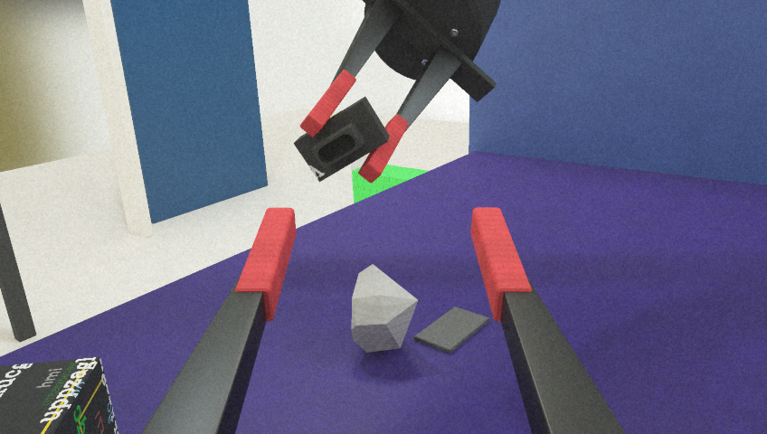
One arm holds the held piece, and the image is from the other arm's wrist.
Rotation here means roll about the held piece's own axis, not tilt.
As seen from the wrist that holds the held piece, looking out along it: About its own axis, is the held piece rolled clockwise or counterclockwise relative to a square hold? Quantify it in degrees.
18.4° counterclockwise
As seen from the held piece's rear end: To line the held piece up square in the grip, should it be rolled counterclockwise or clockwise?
clockwise
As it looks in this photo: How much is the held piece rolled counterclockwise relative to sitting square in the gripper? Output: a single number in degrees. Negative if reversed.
-18.4
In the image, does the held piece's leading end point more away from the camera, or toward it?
toward
